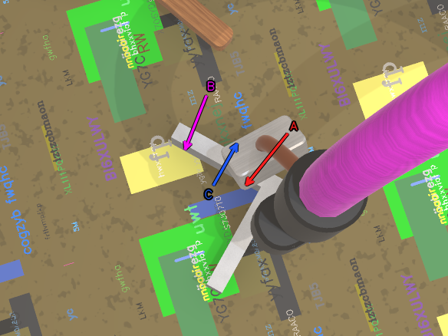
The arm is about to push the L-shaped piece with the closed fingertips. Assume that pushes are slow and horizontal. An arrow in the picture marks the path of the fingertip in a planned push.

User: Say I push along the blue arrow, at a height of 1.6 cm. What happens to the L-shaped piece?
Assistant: It slides, and turns clockwise by about 15° (seen from above).
